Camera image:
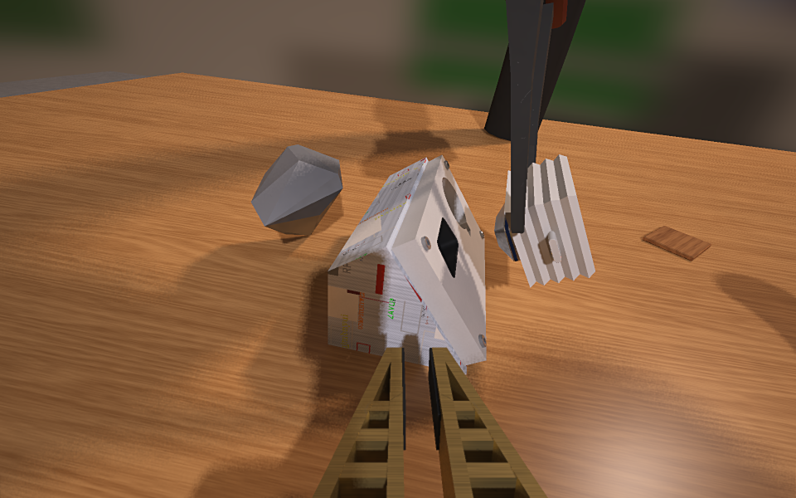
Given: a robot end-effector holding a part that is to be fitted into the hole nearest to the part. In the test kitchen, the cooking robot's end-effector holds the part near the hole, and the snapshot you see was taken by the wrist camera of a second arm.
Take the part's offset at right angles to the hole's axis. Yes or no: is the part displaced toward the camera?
No
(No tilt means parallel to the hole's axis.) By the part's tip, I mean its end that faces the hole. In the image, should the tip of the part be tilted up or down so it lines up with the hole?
down
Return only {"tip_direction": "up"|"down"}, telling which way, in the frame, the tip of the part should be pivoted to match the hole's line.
{"tip_direction": "down"}
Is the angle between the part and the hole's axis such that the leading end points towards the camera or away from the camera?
away
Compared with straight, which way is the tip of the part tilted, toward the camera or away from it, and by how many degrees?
Away from the camera, 3°
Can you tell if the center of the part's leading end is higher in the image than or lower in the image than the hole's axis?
lower
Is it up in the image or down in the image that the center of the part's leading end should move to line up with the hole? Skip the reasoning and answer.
up
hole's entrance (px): (448, 244)
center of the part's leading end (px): (497, 230)
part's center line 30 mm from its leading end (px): (573, 212)
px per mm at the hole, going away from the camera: 0.6
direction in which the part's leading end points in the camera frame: [-0.87, 0.22, 0.45]
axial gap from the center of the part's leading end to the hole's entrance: 21.6 mm
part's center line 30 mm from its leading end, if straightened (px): (570, 202)
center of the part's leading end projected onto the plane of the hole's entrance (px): (452, 248)
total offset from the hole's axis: 4.0 mm
